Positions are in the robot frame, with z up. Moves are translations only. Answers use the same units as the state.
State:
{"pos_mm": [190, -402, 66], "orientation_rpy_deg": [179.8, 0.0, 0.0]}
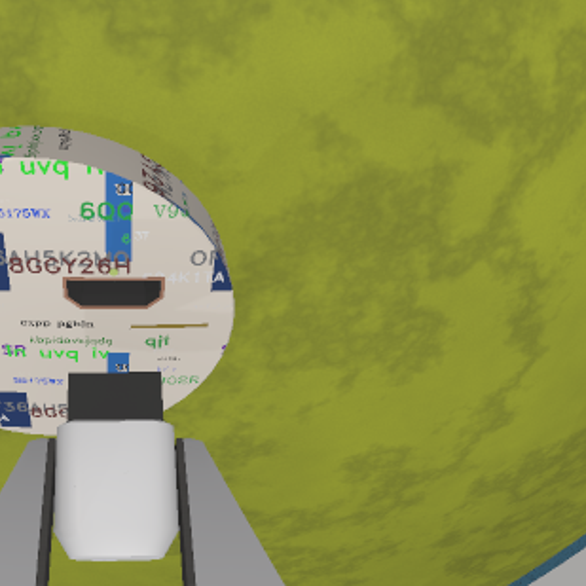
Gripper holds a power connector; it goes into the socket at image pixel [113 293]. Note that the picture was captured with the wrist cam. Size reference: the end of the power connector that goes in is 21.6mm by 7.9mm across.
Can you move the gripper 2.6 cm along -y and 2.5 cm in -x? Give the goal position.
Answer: [165, -428, 66]
